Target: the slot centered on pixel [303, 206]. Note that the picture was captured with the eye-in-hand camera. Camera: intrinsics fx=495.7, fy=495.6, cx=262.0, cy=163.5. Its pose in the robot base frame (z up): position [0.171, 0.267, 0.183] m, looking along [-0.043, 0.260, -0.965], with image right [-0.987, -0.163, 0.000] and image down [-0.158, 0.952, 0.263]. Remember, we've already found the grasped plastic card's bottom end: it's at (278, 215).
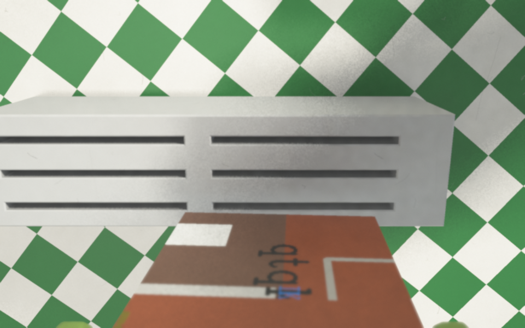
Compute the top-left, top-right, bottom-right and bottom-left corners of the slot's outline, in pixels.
(212, 203), (394, 203), (393, 210), (213, 210)
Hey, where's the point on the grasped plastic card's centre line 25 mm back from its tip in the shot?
(275, 252)
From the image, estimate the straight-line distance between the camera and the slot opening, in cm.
15.3 cm
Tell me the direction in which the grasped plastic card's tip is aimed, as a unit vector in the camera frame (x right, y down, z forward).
[0.06, -0.25, 0.97]
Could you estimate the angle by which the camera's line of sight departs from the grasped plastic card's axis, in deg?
20 degrees
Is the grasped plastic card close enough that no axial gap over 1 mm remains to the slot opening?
No
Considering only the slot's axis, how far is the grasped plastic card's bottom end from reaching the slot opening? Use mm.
10.1 mm
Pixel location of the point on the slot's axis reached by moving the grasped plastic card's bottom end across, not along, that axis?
(306, 218)
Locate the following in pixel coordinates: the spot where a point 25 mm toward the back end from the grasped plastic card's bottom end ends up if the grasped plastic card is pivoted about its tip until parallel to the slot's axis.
(282, 253)
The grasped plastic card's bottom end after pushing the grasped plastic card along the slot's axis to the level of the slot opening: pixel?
(277, 203)
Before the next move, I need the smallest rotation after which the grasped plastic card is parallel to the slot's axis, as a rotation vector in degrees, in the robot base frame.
[0, -4, 0]
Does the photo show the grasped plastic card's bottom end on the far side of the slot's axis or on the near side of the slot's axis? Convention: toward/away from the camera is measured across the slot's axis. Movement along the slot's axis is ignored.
Near side
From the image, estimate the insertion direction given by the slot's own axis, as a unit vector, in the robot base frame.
[0.00, 0.00, -1.00]
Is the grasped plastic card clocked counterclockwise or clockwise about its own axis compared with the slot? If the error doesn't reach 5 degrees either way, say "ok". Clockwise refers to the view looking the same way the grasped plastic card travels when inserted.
ok
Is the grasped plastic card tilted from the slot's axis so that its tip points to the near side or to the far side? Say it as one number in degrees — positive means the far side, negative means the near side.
1
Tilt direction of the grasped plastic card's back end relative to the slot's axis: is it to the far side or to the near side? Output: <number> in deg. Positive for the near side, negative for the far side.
1
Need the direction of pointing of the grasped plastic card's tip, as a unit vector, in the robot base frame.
[-0.07, 0.00, -1.00]
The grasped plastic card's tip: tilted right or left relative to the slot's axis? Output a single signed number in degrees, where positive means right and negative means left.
3
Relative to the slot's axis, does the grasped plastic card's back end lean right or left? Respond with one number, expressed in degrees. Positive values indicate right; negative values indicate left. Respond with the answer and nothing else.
-3
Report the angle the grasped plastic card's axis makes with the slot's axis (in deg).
4 degrees
